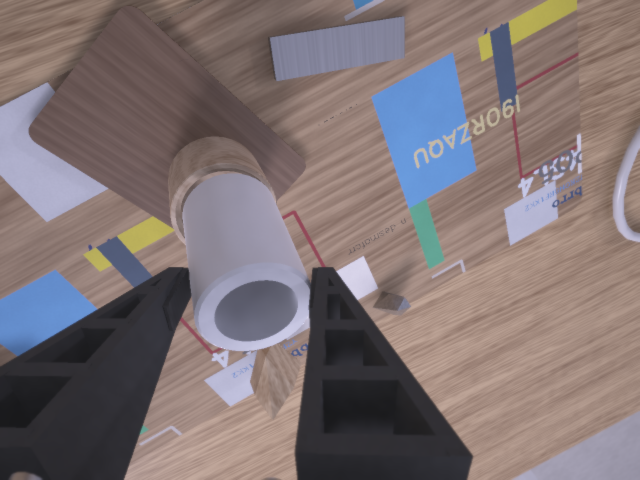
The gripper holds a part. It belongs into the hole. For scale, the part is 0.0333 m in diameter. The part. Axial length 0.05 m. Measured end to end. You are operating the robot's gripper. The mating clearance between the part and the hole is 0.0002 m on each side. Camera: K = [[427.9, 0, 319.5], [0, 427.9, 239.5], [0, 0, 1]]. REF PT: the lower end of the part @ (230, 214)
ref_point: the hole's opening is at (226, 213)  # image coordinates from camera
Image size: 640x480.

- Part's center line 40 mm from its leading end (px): (250, 288)
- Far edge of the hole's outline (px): (237, 248)
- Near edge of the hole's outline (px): (213, 174)
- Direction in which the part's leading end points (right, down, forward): [-0.30, -0.58, 0.75]
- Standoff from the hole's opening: 11.8 mm
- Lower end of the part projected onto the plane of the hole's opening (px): (226, 201)
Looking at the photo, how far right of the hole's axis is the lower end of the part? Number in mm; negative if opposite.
1.5
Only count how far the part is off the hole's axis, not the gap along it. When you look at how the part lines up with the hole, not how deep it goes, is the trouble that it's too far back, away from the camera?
No
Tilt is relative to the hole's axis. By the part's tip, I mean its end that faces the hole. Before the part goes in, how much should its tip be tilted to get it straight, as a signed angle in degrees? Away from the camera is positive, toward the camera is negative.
+6°
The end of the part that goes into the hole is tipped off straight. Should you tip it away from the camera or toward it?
away
